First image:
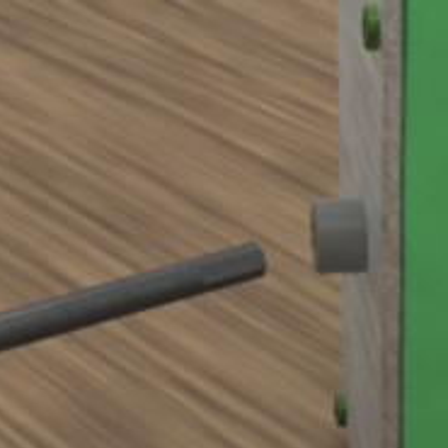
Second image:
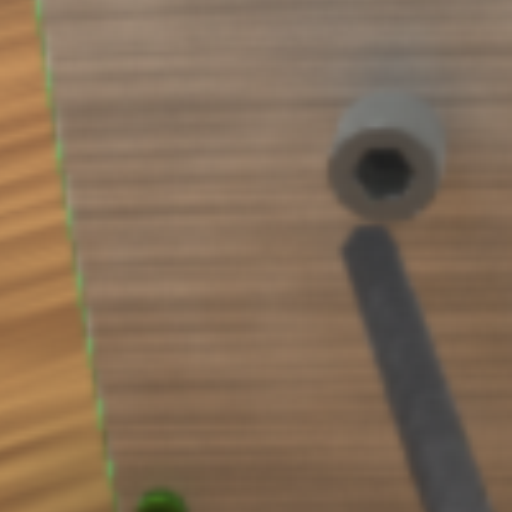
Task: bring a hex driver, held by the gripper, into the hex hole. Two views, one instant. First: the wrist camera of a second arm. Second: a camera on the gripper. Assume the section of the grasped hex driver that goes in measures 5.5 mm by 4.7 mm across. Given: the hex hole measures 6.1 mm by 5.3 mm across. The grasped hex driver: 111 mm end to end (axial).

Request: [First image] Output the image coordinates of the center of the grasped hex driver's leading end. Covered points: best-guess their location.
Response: [261, 258]
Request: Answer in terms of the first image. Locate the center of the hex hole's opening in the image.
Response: [313, 237]
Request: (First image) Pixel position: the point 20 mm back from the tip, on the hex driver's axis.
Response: [134, 294]
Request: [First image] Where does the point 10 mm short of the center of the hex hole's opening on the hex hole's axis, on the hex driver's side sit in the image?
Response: [246, 239]
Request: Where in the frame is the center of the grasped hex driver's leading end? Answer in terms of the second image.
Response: [367, 244]
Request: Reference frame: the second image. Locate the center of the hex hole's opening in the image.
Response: [383, 174]
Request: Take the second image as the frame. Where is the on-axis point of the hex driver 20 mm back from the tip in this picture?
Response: [410, 371]
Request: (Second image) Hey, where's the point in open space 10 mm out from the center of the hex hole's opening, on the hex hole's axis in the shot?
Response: [372, 222]
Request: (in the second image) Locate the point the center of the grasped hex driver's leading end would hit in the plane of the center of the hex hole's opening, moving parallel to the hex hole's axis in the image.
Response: [376, 206]
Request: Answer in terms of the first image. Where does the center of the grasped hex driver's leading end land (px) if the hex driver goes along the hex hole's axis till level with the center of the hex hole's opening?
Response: [313, 256]
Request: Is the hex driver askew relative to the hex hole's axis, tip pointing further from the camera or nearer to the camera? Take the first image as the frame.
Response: Further
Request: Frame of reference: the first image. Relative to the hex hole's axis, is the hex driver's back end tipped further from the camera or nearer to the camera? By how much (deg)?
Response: Nearer, 12.4°
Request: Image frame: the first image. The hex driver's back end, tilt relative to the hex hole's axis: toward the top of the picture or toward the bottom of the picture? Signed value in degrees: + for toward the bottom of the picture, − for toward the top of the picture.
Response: 12.9
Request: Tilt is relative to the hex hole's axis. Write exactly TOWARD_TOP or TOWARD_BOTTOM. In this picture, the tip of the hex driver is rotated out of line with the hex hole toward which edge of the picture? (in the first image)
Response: TOWARD_TOP
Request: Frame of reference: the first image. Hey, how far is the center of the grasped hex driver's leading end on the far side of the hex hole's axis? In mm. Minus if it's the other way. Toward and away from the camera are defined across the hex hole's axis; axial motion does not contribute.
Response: 2.1
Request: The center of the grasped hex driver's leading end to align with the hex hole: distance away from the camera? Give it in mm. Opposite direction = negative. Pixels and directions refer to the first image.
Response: -2.1
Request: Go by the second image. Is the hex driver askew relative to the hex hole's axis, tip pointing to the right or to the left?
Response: Left
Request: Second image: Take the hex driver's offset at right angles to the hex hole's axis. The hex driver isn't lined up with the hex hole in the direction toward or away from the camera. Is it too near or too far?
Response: Too far
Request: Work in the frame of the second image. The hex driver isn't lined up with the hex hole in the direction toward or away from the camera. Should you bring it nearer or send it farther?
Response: Nearer
